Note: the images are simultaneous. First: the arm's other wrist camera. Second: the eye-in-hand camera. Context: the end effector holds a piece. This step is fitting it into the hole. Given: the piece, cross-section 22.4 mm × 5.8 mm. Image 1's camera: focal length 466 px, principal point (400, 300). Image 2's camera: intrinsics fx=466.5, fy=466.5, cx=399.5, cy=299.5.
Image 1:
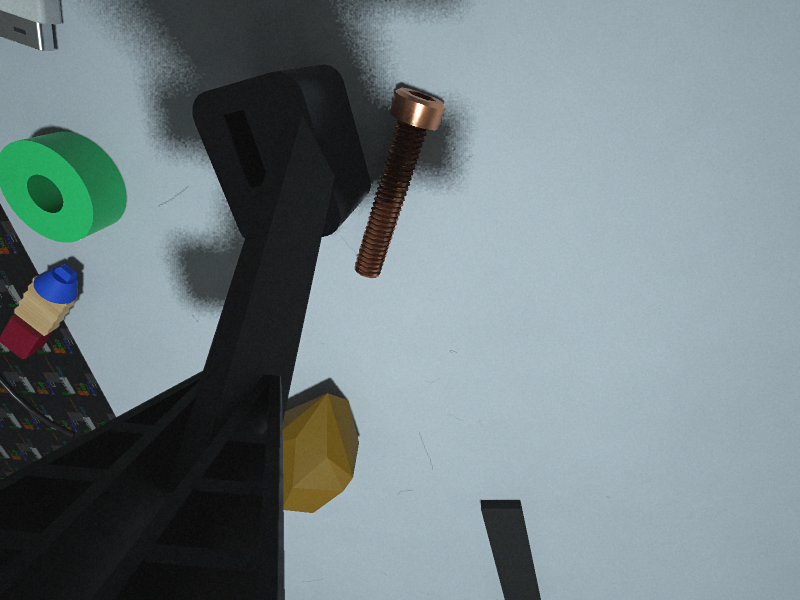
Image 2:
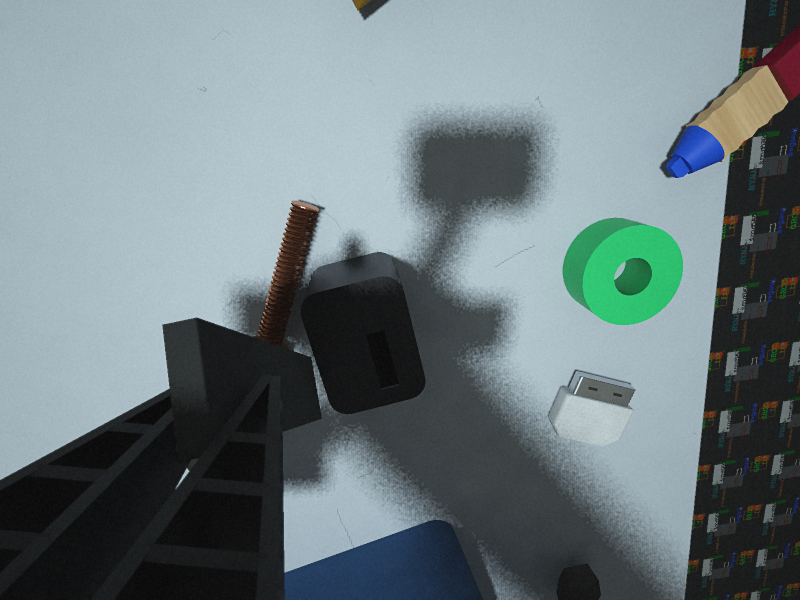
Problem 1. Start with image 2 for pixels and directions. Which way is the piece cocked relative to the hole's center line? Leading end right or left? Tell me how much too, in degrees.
7° right

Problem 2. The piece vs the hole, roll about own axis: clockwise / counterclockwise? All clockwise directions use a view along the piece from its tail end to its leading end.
clockwise

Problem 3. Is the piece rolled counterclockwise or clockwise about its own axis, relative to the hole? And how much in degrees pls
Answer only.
2° clockwise

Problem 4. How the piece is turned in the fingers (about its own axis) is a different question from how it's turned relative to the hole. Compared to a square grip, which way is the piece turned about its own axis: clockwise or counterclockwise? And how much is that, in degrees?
16° counterclockwise

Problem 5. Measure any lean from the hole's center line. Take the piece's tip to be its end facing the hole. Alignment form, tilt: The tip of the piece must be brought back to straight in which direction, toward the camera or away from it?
The tip must be brought back 29° toward the camera.

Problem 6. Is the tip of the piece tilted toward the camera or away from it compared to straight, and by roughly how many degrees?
Away from the camera, 29°

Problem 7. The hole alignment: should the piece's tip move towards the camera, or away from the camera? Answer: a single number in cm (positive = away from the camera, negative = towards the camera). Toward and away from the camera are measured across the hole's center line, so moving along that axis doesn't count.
-0.6

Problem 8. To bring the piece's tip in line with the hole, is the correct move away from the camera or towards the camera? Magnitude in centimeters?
0.6 cm towards

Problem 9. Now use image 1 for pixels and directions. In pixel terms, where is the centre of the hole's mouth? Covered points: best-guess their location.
(246, 150)

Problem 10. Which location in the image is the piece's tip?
(310, 148)

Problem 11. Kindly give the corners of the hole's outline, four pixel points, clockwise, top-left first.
(222, 115), (242, 109), (269, 183), (250, 187)

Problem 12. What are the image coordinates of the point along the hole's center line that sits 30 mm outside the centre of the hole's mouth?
(194, 173)

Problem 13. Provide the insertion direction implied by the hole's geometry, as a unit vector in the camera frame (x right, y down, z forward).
[0.20, -0.48, 0.85]

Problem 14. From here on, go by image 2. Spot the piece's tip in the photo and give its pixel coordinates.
(308, 389)

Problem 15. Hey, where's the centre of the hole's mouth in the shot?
(382, 360)

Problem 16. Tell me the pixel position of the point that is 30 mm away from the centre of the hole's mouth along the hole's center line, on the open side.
(387, 400)

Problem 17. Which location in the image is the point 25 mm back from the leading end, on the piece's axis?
(292, 389)

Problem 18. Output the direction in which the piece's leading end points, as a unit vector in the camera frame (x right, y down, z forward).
[0.01, 0.19, 0.98]

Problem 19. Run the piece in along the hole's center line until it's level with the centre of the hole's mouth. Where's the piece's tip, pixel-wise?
(312, 372)

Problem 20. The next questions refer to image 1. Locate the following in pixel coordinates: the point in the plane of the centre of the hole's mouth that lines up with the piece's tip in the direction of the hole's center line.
(325, 140)

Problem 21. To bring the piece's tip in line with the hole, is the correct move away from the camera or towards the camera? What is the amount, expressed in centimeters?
2.7 cm away
